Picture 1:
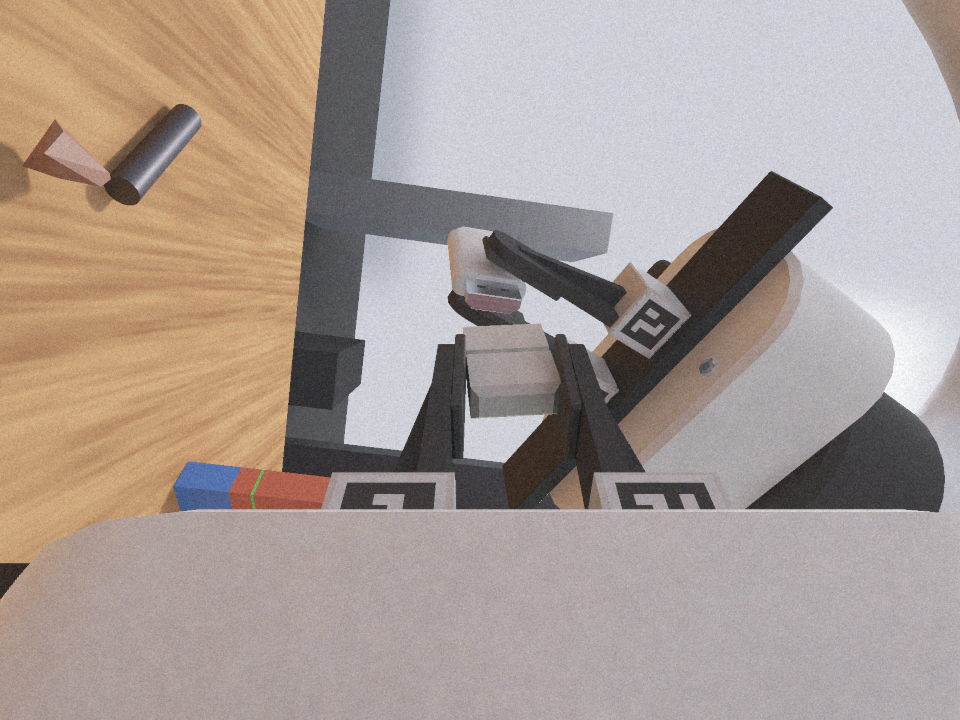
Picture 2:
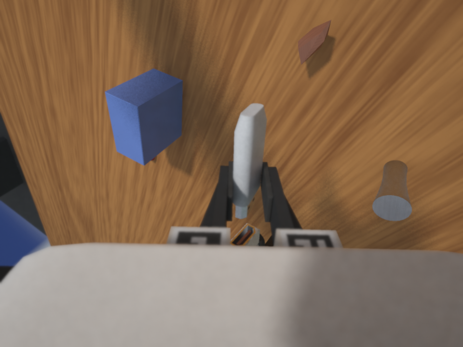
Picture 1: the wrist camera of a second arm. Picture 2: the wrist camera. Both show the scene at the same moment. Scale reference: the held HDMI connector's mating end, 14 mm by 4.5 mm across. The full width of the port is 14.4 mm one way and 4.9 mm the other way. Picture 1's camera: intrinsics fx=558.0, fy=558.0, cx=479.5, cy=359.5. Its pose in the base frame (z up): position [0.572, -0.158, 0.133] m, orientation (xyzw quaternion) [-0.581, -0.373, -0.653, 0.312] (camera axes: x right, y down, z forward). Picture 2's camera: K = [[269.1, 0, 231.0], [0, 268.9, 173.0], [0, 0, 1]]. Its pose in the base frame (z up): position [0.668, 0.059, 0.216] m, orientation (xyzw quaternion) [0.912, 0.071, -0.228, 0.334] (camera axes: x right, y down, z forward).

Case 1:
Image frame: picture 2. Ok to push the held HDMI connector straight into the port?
No. Turn the held HDMI connector 12° clockwise, as seen from its back end. Then guide it straight in.
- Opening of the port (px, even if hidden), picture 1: (501, 339)
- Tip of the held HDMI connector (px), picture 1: (493, 304)
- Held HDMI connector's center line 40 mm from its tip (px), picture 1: (479, 244)
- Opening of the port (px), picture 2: (244, 236)
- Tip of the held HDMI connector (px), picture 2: (245, 209)
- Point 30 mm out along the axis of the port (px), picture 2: (247, 186)
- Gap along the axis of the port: 16.9 mm
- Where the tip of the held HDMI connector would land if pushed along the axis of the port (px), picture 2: (244, 235)
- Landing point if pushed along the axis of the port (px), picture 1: (501, 339)
